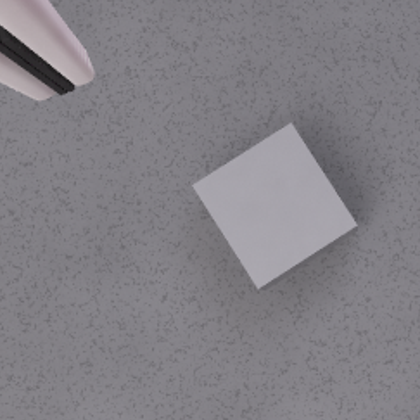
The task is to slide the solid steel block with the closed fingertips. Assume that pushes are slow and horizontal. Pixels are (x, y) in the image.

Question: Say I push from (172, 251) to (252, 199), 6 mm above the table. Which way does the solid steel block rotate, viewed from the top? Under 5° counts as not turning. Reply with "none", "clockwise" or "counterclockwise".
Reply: clockwise
